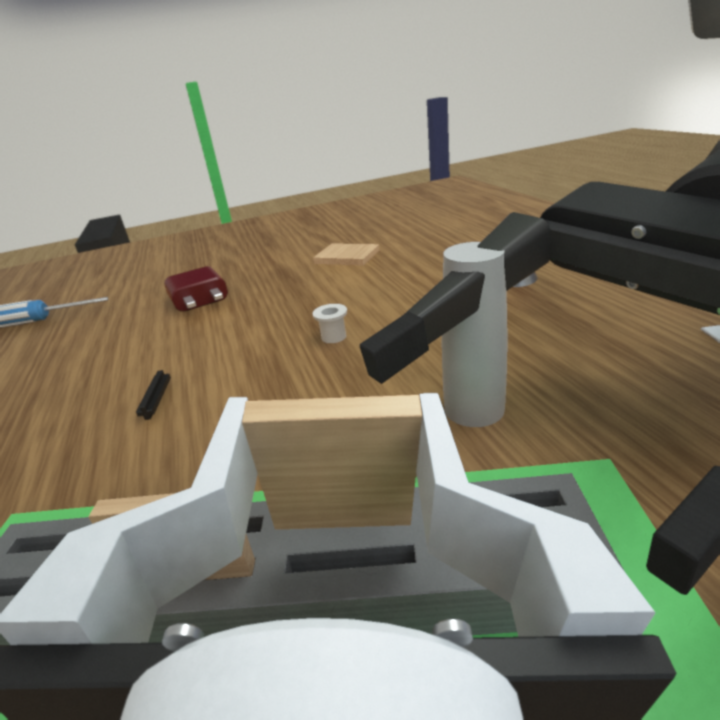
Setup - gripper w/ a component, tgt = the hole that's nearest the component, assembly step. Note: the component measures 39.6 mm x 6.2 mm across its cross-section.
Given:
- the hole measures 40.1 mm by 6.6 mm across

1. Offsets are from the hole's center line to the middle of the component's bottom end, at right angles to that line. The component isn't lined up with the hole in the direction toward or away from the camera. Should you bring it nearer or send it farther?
Nearer
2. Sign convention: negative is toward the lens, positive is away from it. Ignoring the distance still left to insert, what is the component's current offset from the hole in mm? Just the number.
2
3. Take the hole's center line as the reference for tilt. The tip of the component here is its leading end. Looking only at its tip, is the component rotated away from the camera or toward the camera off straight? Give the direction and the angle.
Away from the camera, 15.3°
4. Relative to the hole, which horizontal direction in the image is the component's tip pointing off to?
Left
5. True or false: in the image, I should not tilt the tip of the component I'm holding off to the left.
True
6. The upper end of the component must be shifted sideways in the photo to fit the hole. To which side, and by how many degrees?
Left, 2.5°
